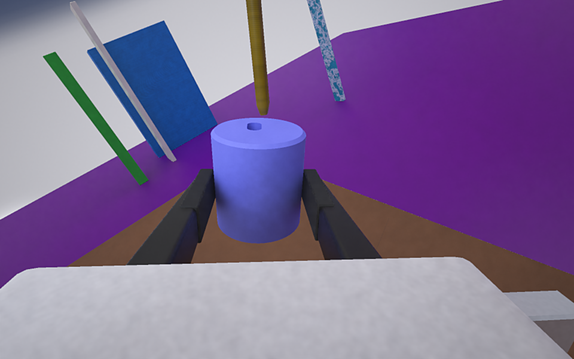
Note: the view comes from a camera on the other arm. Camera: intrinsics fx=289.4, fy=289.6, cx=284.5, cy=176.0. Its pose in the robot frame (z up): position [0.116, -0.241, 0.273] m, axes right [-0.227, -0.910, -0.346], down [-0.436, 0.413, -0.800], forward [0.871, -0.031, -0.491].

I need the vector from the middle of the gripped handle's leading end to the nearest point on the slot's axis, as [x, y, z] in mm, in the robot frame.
[-1.2, 3.8, 1.6]
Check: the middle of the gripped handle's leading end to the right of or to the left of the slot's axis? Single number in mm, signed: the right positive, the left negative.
3.9
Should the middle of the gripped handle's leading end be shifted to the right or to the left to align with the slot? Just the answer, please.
left
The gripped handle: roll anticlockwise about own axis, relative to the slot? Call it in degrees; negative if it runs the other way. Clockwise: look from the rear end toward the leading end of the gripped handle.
-8
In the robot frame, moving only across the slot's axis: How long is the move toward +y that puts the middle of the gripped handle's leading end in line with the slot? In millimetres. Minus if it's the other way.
3.8
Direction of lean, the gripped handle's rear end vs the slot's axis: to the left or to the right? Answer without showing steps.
left
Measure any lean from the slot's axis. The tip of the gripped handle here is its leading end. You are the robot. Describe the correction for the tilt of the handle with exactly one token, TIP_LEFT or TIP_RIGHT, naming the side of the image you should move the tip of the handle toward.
TIP_LEFT
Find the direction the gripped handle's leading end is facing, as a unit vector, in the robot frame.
[-0.06, 0.31, -0.95]
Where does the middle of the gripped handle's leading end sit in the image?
(264, 113)
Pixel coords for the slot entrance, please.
(254, 126)
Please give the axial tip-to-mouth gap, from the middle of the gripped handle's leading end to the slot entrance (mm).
4.6 mm
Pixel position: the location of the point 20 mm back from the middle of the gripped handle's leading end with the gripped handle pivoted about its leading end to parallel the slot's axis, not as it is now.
(264, 59)
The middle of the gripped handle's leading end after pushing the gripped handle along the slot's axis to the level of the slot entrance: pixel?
(264, 125)
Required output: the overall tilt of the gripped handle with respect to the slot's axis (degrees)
6 degrees
